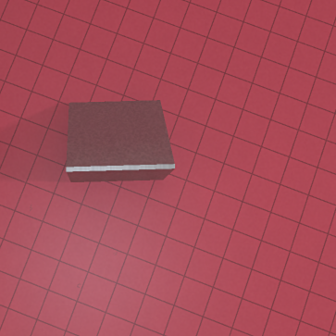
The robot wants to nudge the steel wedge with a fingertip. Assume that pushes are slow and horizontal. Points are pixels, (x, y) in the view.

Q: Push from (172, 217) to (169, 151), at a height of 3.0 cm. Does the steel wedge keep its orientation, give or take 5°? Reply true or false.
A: false
